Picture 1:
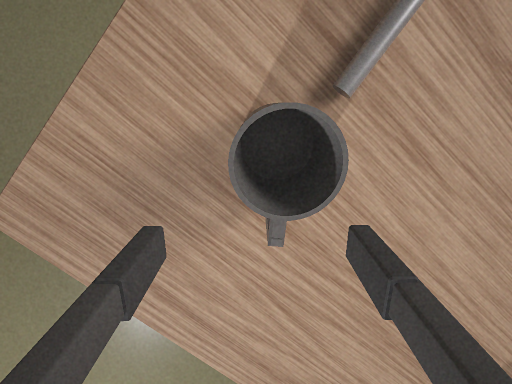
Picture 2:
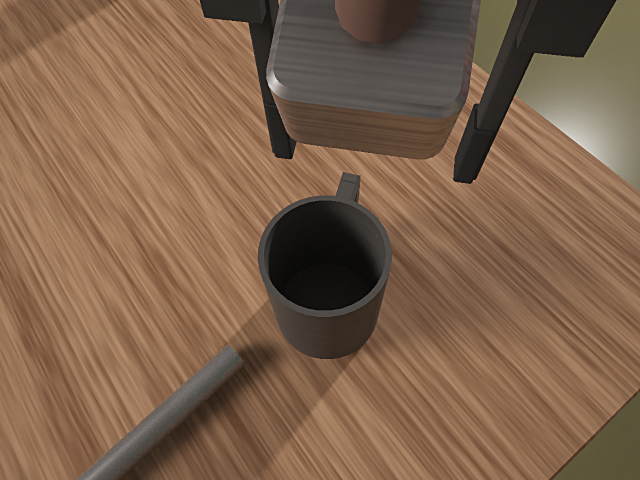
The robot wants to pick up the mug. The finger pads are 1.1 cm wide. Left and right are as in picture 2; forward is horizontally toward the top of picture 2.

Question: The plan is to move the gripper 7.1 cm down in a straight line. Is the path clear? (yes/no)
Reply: yes
